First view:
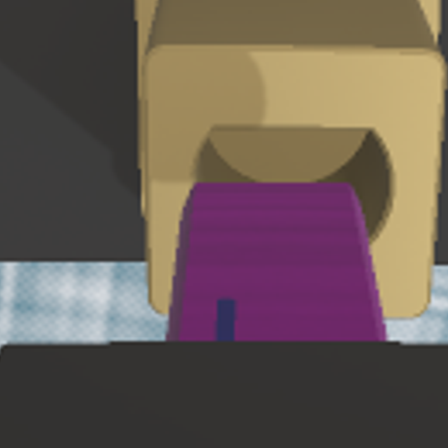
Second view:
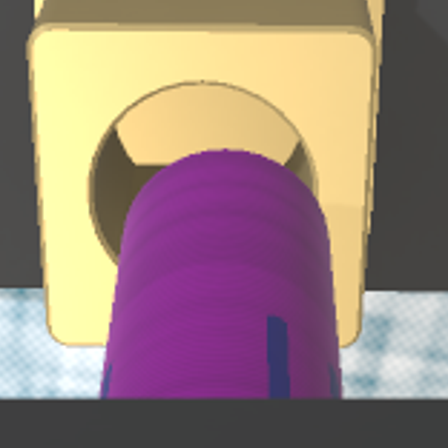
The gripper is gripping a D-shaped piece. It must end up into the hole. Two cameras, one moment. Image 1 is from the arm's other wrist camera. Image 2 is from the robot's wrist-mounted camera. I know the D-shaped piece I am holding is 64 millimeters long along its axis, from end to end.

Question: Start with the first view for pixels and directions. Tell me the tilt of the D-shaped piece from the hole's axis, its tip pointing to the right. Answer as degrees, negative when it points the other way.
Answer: -0.3

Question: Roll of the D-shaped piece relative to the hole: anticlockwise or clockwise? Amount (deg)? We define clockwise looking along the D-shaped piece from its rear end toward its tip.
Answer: Anticlockwise, 0.6°

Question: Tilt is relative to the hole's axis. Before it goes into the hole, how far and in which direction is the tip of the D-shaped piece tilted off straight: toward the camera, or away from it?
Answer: 2.5° away from the camera

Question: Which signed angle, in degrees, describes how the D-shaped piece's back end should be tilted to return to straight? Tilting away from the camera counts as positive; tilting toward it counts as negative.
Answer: +2.5°
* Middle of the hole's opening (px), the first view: (292, 187)
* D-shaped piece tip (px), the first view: (272, 232)
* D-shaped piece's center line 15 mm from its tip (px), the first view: (275, 310)
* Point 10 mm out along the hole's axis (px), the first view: (295, 235)
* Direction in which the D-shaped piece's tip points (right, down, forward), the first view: [0.00, -0.56, 0.83]
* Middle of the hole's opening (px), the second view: (203, 198)
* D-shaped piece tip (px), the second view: (226, 249)
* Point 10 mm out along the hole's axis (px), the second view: (200, 251)
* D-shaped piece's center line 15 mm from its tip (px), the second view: (223, 355)
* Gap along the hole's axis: 1.0 cm
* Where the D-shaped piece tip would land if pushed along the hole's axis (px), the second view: (227, 198)
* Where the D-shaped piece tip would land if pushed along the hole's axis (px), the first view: (270, 187)
